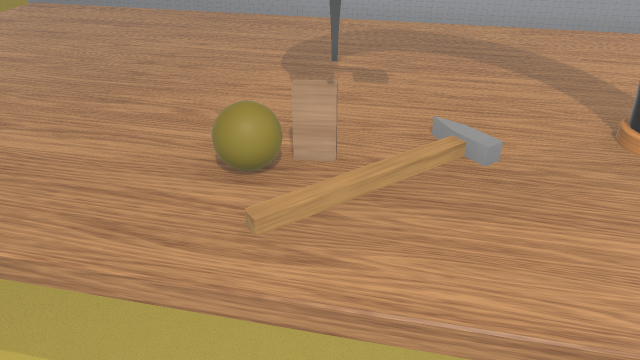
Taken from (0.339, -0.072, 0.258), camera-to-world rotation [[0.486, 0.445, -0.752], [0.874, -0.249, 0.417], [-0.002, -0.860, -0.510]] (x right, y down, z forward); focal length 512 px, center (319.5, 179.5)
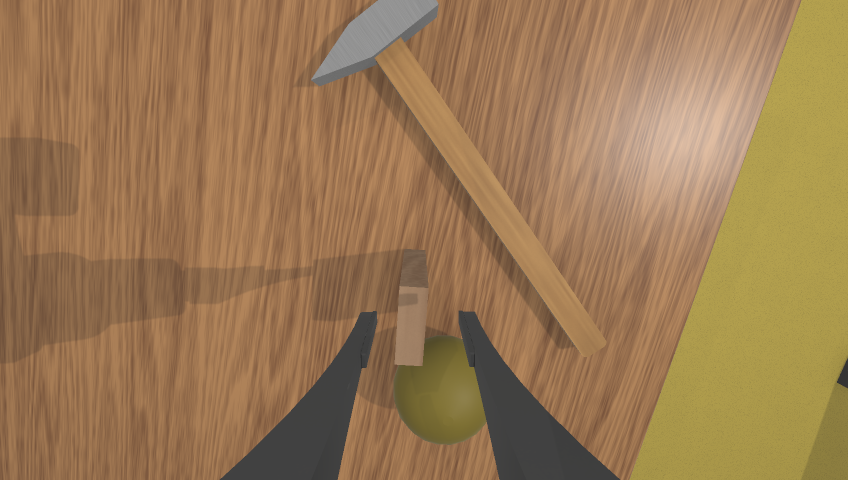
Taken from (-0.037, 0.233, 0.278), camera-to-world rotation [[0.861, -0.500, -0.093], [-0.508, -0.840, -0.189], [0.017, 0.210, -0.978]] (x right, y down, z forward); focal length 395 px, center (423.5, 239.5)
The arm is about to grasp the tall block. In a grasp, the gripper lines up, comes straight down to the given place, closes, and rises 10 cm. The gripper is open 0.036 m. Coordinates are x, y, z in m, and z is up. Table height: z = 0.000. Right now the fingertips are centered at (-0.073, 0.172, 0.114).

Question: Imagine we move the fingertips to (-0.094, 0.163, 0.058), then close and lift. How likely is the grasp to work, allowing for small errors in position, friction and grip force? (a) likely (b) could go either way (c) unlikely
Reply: b
